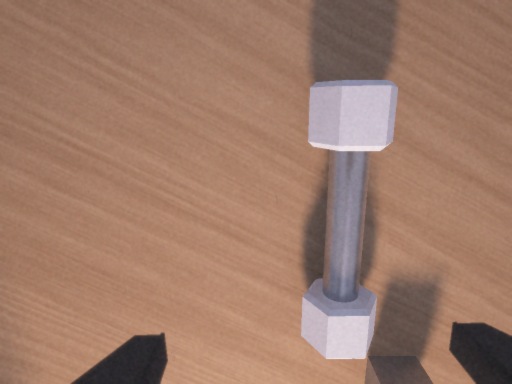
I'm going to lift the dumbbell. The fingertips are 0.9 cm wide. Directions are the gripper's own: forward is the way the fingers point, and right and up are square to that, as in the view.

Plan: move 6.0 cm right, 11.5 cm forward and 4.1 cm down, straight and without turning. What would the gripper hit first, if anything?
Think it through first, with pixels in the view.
Path of the gripper's tip: (308, 341) to (374, 266)
Height above the table: 15.4 cm to 3.8 cm
Nothing is in the way.
Answer: Nothing
